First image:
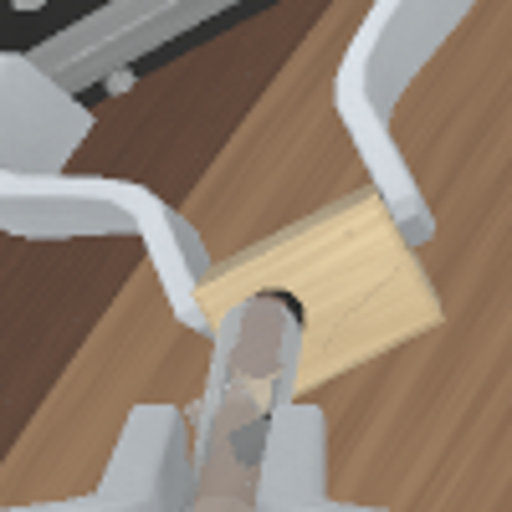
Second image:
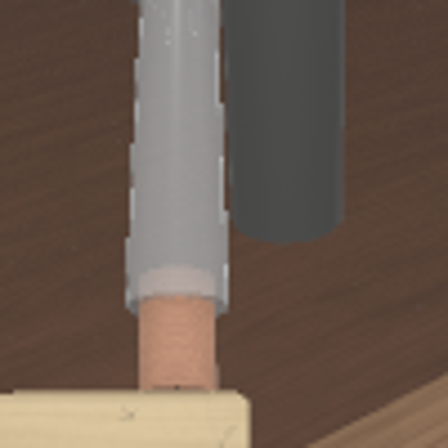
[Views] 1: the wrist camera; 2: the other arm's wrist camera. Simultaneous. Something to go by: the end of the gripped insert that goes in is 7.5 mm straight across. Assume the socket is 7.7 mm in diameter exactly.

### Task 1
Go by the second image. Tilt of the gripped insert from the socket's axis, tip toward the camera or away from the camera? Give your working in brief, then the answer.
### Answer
Tip at (177, 394)
30 mm back along its center line: (177, 110)
If it were straight, that would be at (180, 105)
The difference has a component of 4.5 px away from the camera
At about 3.87 px/mm, that's 4.5 / 3.87 = 1.2 mm
Its back end leans asin(1.2 / 30) = 2° that way, so its tip points toward the camera
Answer: Toward
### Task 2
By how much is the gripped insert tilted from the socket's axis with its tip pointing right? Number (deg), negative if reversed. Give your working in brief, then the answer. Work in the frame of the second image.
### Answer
Tip at (177, 394)
30 mm back along its center line: (177, 110)
If it were straight, that would be at (180, 105)
The difference has a component of 2.1 px left
At about 9.77 px/mm, that's 2.1 / 9.77 = 0.2 mm
Its back end leans asin(0.2 / 30) = 0° that way
Answer: 0
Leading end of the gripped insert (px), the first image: (262, 321)
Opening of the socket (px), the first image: (274, 318)
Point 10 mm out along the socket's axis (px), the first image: (268, 337)
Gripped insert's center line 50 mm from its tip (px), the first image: (235, 468)
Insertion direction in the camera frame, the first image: [0.00, -0.33, 0.94]
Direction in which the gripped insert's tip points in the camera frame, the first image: [-0.02, -0.36, 0.93]
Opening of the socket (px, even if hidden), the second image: (164, 403)
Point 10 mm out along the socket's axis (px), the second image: (164, 302)
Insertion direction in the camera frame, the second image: [0.00, 1.00, -0.08]
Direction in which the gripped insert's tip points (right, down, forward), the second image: [0.01, 0.99, -0.11]
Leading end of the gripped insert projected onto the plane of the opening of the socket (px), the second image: (177, 402)
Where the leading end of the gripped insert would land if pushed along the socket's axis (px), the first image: (263, 320)
